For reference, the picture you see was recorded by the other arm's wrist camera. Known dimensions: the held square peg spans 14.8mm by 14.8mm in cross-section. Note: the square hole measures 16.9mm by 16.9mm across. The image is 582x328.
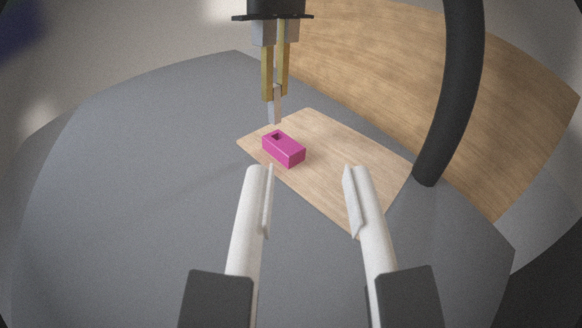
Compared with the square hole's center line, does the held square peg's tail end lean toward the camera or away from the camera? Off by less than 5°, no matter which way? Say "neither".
neither
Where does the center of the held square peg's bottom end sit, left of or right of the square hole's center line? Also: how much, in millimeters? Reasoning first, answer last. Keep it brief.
Tip at (275, 122), square hole at (277, 136)
Gap along the axis ≈ 24.4 mm
Pushed straight in, it lands at (275, 134)
Its miss has a component of 2.4 px left
Scale that way ≈ 0.59 px/mm
Offset = 2.4 / 0.59 = 4.1 mm
Answer: Left, 4.1 mm
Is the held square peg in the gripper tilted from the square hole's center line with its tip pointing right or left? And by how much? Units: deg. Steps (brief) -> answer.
Tip at (275, 122)
50 mm back along its center line: (273, 93)
If it were straight, that would be at (274, 94)
The difference has a component of 0.9 px left
At about 0.66 px/mm, that's 0.9 / 0.66 = 1.4 mm
Its tail end leans asin(1.4 / 50) = 2° that way, so its tip points right
Answer: Right, 2°
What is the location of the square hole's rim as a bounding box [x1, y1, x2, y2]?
[270, 132, 284, 140]
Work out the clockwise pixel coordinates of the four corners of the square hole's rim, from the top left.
(270, 135), (278, 132), (284, 136), (276, 140)
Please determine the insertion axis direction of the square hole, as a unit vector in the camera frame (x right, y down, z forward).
[-0.04, 0.73, 0.69]
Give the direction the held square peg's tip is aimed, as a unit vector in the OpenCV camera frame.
[-0.01, 0.75, 0.66]
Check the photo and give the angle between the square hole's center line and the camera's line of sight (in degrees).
54°
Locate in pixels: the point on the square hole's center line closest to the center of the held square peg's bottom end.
(277, 124)
